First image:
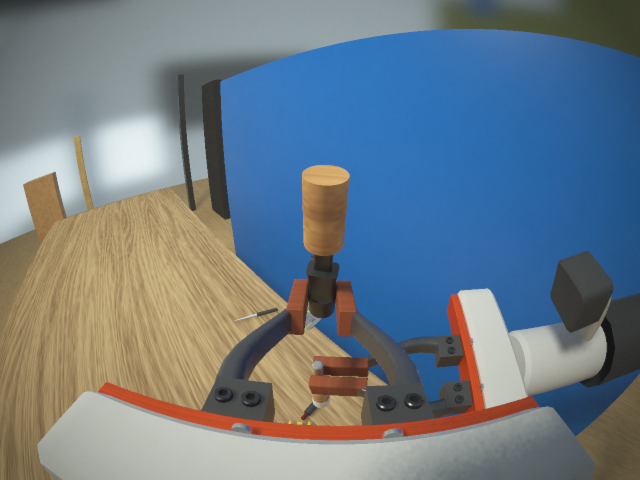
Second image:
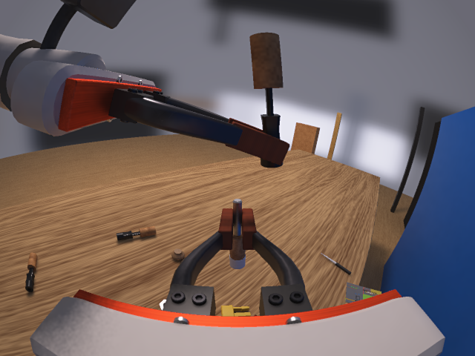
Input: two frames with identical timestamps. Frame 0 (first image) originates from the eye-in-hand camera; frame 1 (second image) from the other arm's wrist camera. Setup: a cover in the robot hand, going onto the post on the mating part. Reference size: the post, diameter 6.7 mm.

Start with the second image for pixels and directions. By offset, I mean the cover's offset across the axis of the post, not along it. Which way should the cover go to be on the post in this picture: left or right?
left
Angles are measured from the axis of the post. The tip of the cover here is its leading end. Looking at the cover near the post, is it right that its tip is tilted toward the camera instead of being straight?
No
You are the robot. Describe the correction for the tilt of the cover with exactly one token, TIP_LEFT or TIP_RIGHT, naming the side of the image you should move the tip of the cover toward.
TIP_LEFT
